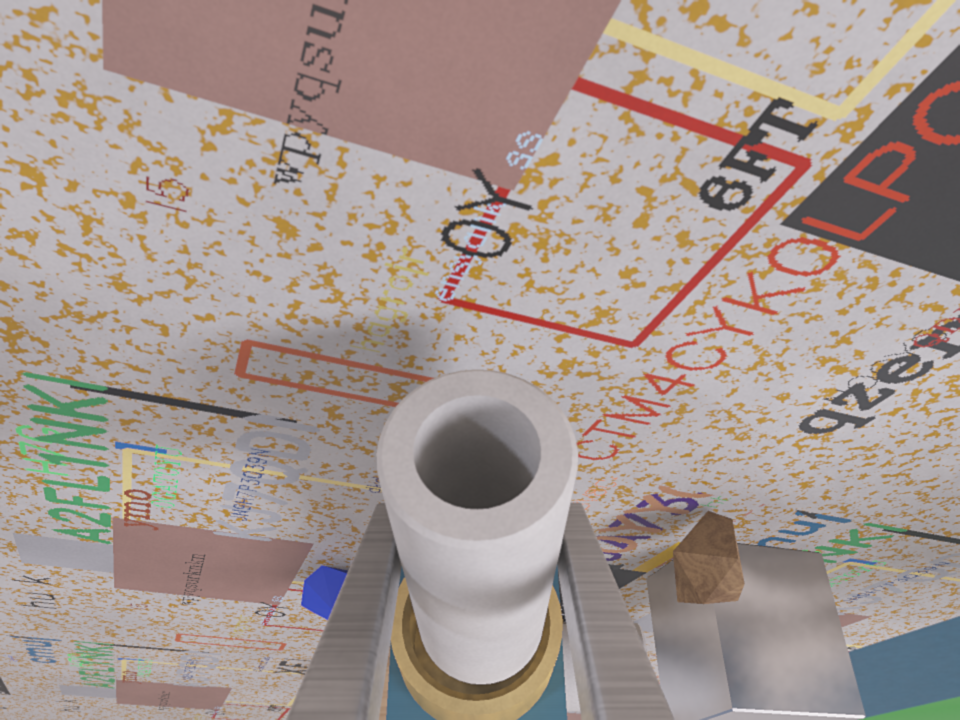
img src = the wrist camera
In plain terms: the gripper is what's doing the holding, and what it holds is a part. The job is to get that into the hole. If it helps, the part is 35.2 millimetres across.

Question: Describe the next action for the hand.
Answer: Shift the part 1.4 mm left. Then slide it straight in.
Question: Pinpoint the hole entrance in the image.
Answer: (476, 620)
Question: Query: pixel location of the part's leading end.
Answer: (481, 618)
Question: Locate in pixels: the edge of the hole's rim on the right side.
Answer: (543, 620)
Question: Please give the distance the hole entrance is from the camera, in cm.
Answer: 22.9 cm
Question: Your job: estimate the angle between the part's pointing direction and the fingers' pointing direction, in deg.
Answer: 56
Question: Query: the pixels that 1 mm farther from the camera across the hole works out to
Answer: 3.6
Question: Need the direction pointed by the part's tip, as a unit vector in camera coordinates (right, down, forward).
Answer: [0.01, 0.57, 0.82]
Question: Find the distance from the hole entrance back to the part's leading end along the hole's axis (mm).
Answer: 2.0
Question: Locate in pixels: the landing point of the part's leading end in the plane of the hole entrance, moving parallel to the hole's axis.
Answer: (481, 620)
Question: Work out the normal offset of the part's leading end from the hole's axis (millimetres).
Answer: 1.4
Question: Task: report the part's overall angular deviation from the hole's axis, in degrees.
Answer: 0
